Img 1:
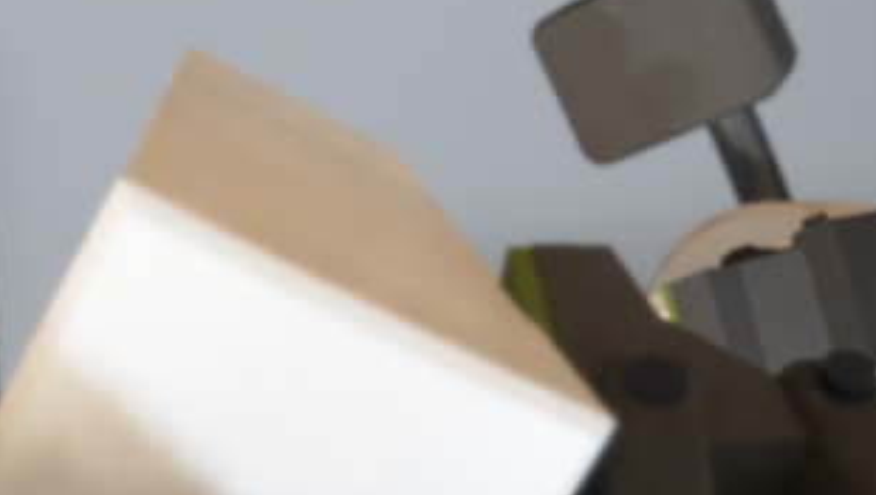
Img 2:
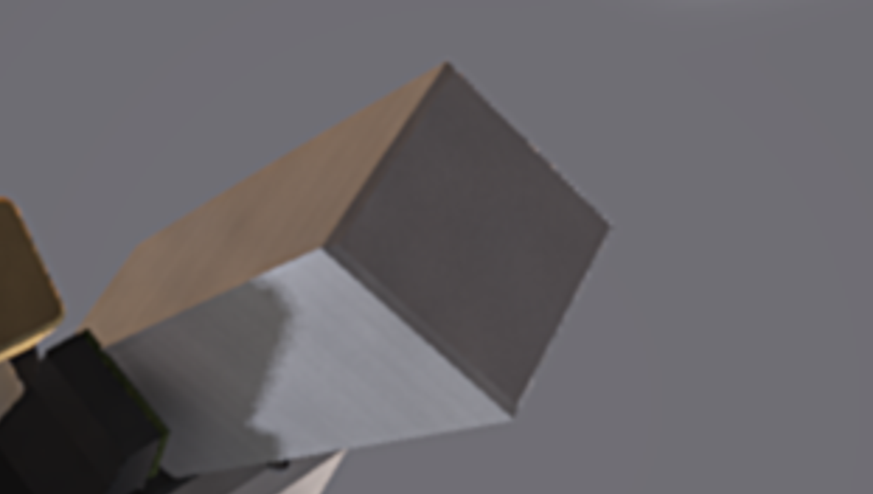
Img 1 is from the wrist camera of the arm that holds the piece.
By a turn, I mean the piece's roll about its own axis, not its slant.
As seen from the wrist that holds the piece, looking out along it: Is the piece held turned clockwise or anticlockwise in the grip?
Clockwise
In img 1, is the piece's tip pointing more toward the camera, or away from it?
Away
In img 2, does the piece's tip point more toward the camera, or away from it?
Toward
